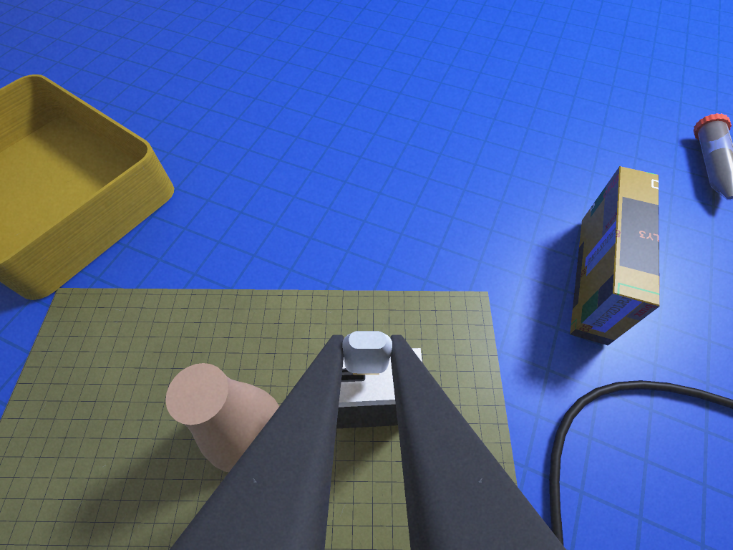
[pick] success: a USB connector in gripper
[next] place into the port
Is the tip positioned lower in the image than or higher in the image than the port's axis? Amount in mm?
Higher, 0.4 mm
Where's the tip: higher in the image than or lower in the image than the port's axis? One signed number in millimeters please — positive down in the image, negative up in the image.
-0.4
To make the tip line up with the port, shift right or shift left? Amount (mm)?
Left, 7.5 mm
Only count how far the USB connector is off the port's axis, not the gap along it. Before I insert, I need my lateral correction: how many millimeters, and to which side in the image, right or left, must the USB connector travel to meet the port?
7.5 mm, left
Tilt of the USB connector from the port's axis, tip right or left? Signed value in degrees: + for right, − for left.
-1
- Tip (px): [366, 369]
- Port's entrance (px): [350, 374]
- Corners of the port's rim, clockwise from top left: [337, 370], [363, 369], [363, 379], [337, 380]
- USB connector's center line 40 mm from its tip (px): [367, 342]
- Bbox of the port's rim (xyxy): [337, 369, 363, 380]
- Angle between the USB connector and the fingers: 44°
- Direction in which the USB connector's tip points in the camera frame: [-0.01, 0.45, 0.89]
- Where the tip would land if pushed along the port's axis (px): [366, 373]
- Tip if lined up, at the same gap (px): [349, 370]
